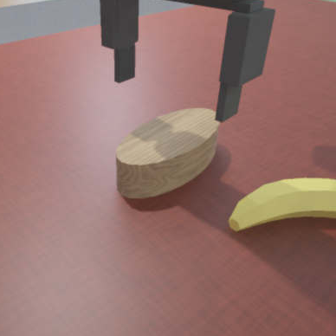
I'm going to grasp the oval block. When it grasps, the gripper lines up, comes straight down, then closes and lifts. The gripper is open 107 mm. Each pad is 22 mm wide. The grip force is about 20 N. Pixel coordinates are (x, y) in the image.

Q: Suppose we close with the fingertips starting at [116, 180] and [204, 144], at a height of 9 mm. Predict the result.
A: A finger hits the oval block on the way in.
